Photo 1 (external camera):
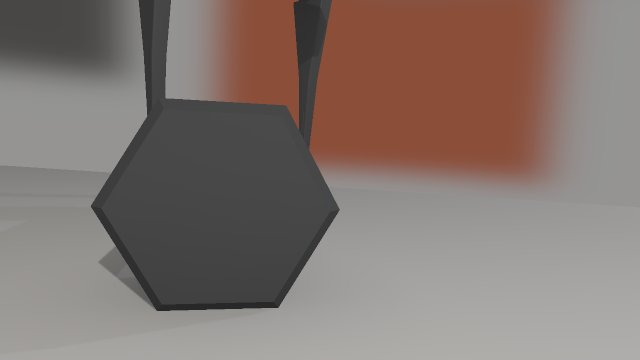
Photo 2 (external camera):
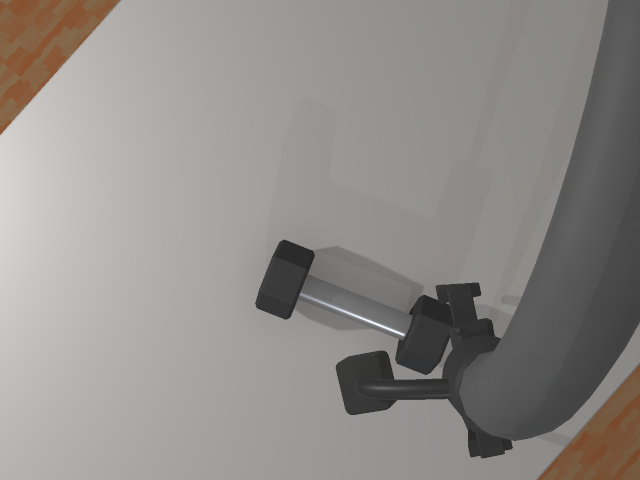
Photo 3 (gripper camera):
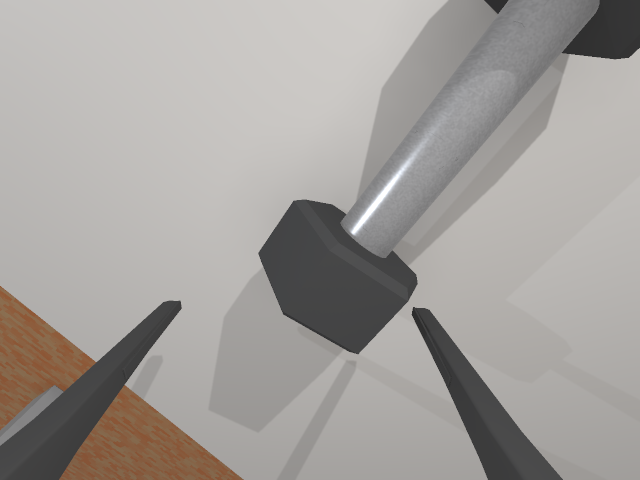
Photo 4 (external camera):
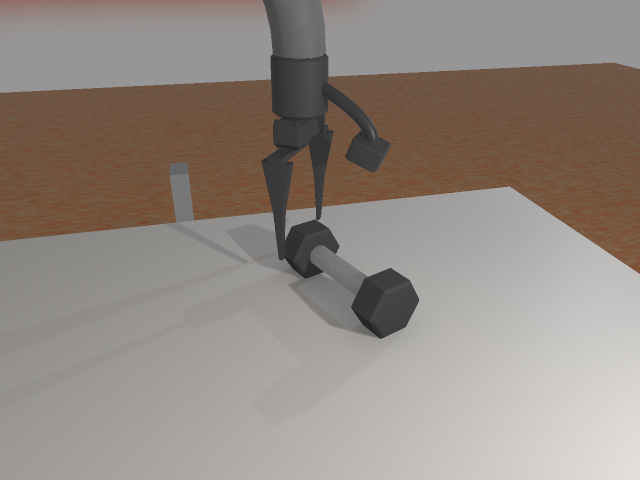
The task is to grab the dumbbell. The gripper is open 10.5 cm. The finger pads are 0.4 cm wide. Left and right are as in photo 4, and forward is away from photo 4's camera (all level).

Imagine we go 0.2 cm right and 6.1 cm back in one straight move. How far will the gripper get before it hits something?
About 4.3 cm
